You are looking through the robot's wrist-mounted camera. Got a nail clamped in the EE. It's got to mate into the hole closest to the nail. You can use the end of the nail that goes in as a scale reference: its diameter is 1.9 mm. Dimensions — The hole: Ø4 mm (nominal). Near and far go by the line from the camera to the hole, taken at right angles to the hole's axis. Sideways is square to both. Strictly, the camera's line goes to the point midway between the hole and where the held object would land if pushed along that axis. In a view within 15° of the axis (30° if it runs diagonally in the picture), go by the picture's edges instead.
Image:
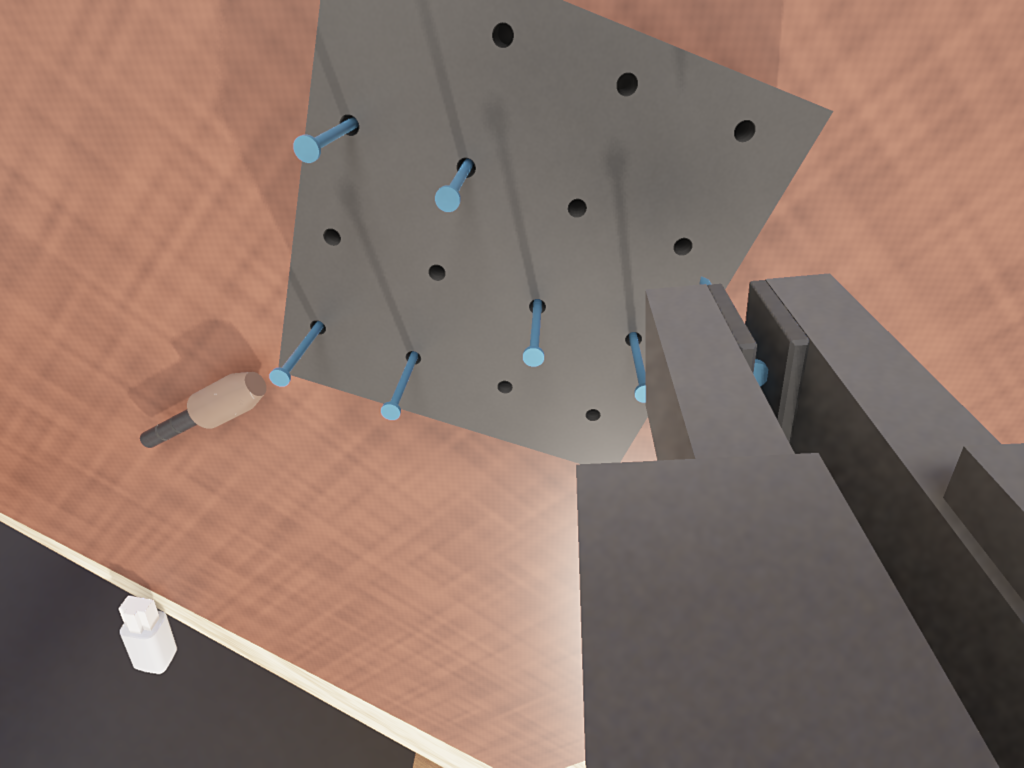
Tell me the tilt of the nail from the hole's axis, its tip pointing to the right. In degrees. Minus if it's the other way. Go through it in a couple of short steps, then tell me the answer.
Tip at [701, 277]
10 mm back along its center line: [713, 300]
If it were straight, that would be at [713, 300]
The difference has a component of 0.1 px to the right
At about 6.17 px/mm, that's 0.1 / 6.17 = 0.0 mm
Its rear end leans asin(0.0 / 10) = 0° that way
=> 0

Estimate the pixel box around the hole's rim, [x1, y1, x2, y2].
[673, 237, 692, 255]

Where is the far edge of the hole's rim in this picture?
[686, 254]

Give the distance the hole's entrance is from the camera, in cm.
12.8 cm

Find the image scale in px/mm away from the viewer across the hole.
4.3

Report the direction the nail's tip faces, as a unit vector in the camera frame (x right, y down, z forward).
[0.07, -0.55, 0.83]

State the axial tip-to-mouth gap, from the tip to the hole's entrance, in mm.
16.2 mm

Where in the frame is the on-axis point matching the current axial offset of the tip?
[698, 277]

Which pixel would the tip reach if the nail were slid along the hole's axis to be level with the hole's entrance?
[685, 246]

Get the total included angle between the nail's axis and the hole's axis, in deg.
0 degrees
